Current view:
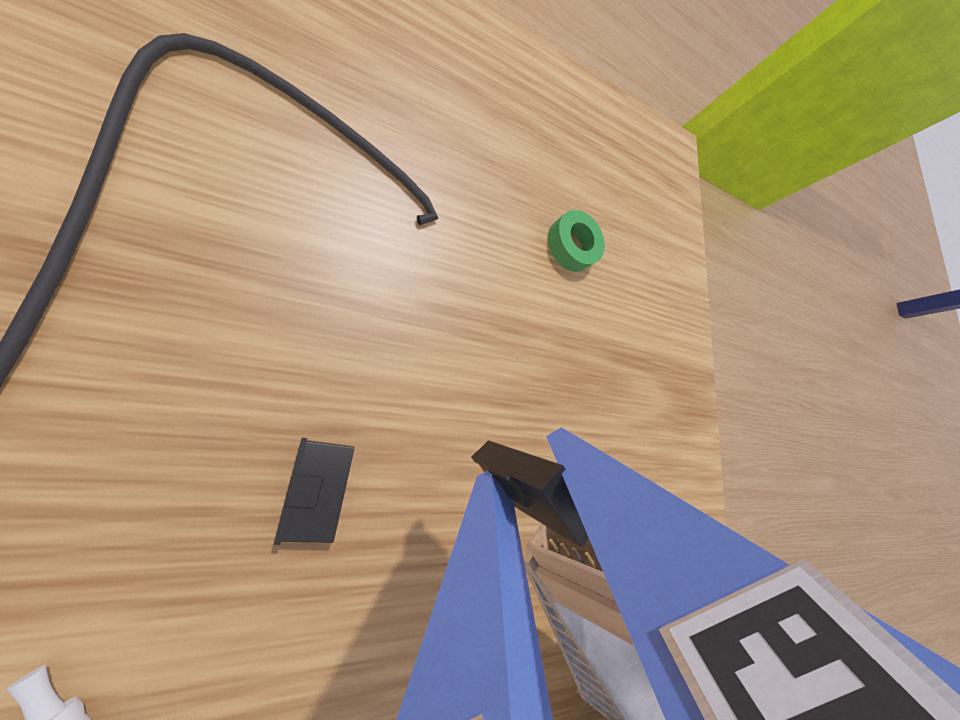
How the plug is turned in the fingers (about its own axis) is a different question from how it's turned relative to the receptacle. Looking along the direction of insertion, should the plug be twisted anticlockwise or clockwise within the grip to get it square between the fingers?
clockwise
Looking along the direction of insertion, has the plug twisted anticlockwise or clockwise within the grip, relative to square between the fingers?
anticlockwise
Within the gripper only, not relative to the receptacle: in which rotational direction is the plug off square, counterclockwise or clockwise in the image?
Counterclockwise
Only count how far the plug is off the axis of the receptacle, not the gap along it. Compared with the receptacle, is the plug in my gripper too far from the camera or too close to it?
It's too far from the camera.
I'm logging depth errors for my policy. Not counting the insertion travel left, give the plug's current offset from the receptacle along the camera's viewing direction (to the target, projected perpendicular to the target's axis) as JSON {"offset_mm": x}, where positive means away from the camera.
{"offset_mm": 5.1}
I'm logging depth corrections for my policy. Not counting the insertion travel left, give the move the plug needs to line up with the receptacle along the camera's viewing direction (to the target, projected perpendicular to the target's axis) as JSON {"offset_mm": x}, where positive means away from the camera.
{"offset_mm": -5.1}
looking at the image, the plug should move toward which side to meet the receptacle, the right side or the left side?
the right side
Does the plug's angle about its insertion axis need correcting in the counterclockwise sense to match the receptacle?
Yes.
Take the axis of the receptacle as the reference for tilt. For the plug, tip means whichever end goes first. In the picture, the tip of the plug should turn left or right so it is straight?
left
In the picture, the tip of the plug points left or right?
right
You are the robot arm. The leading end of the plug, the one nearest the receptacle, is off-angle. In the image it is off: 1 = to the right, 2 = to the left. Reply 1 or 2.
1
